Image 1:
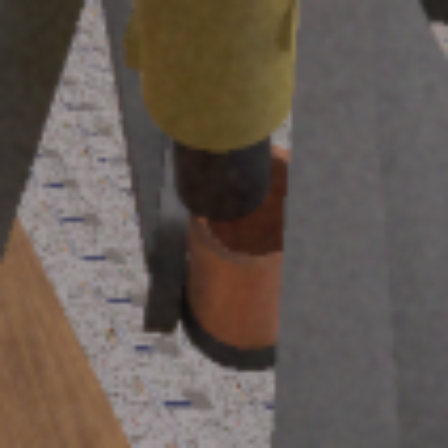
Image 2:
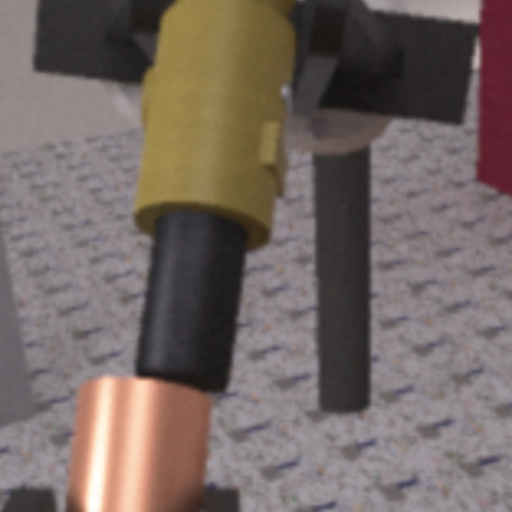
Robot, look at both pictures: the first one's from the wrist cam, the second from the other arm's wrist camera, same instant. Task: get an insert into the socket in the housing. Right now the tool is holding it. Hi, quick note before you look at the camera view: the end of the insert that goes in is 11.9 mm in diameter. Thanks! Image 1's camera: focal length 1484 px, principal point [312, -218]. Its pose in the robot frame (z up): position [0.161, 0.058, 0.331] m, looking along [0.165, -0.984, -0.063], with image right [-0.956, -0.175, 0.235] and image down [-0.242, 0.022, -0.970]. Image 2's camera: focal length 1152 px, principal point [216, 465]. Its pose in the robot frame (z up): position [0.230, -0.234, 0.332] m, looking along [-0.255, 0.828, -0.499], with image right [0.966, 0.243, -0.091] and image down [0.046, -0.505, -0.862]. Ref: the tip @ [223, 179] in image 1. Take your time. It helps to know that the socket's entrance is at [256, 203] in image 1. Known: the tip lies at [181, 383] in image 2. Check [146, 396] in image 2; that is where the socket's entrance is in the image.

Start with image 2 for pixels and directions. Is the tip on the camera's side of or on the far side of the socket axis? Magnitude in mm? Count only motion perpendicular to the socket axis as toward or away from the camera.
camera's side, 2 mm

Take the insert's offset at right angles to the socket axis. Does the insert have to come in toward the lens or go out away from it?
out

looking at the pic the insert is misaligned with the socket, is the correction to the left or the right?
to the left

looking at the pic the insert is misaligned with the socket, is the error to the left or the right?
to the right
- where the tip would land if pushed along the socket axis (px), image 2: [179, 395]
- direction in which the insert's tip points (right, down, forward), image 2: [-0.13, 0.98, -0.16]

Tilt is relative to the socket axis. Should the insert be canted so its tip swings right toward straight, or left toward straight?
Right
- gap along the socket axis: 2 mm
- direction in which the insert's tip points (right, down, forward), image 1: [-0.03, 0.73, 0.69]
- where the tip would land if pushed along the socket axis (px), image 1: [222, 186]
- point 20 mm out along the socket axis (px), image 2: [162, 241]

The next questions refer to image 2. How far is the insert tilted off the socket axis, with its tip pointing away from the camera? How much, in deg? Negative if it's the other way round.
1.1
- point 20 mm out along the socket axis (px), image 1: [262, 108]
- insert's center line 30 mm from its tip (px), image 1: [218, 24]
